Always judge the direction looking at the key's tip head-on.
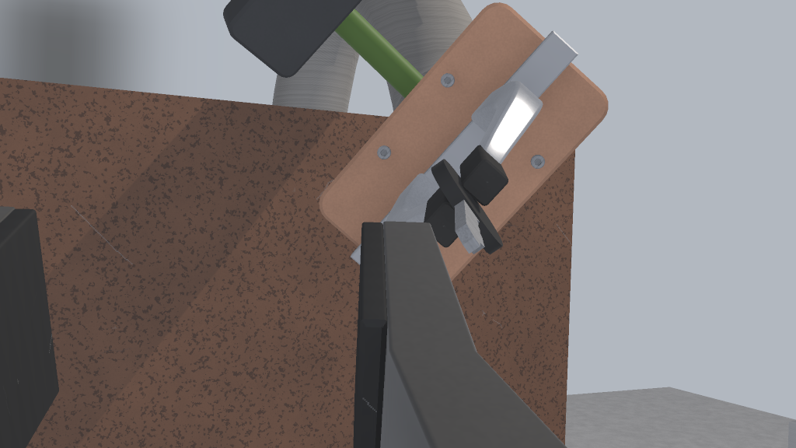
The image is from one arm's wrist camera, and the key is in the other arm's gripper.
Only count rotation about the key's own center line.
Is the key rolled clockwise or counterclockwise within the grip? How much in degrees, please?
13 degrees clockwise
